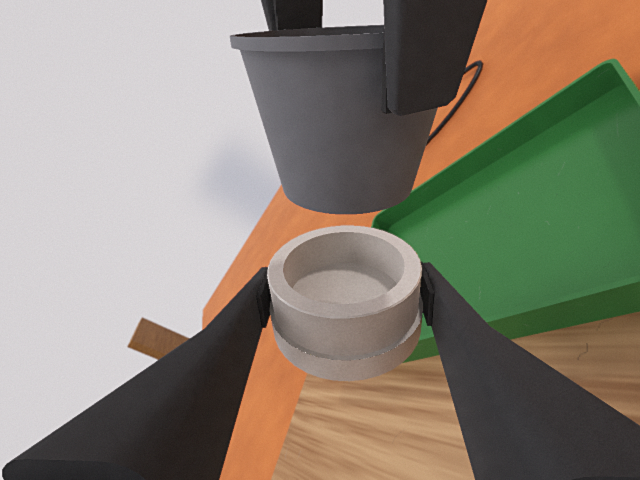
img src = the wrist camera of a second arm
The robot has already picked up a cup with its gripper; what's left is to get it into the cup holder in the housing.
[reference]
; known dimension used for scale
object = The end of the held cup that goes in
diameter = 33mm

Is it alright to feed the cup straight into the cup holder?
Not yet. Tilt the cup's back end 2.0° left, pivoting on its leading end. Shift the cup 2.1 mm left and 5.4 mm to the far side. Then push it straight in.
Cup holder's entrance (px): (343, 262)
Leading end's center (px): (346, 184)
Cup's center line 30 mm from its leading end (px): (346, 54)
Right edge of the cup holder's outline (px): (403, 260)
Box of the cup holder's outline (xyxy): [283, 231, 404, 303]
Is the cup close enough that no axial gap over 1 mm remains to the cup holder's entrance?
No
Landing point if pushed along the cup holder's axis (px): (350, 272)
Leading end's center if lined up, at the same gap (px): (338, 176)
